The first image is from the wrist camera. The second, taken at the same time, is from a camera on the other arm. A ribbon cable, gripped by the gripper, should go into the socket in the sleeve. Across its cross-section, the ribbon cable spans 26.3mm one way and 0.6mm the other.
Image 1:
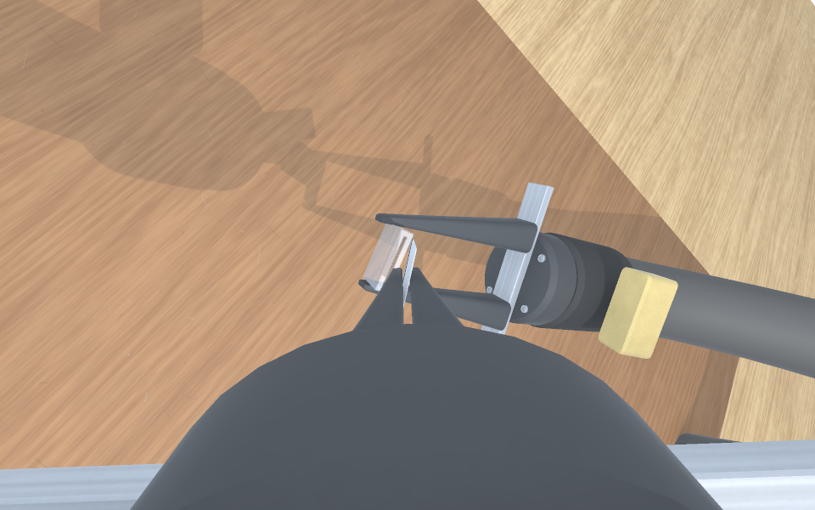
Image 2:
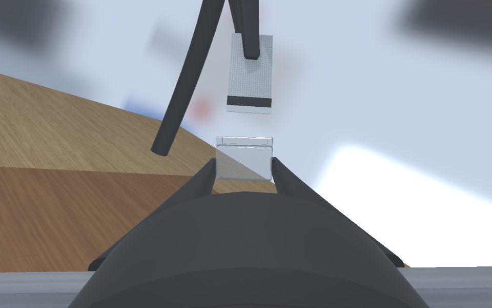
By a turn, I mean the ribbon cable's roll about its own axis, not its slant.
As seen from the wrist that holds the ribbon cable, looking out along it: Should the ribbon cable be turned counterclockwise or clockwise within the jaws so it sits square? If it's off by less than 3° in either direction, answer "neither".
counterclockwise
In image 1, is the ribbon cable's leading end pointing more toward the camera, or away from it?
away
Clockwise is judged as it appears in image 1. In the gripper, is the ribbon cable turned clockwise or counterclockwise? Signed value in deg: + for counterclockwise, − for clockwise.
-15
